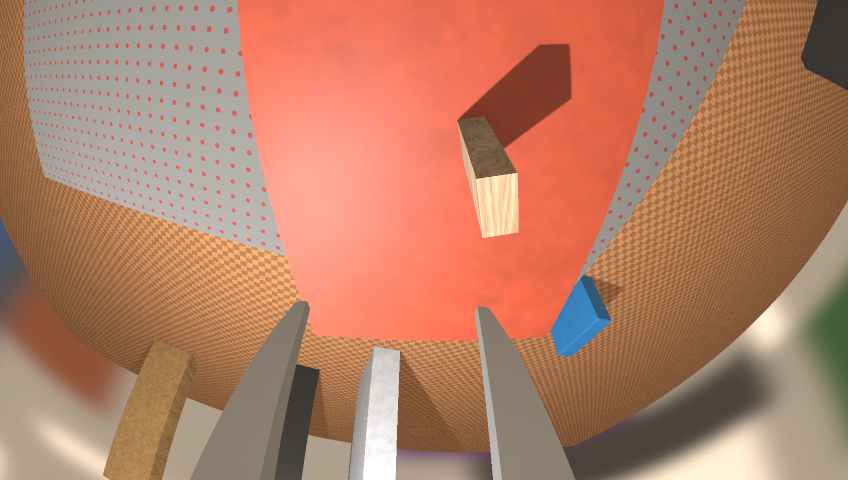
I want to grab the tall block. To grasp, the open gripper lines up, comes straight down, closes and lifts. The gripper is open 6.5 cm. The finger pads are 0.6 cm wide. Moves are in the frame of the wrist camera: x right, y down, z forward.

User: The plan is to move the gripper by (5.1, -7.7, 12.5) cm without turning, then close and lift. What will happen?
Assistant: It's held firmly, and lifts cleanly.
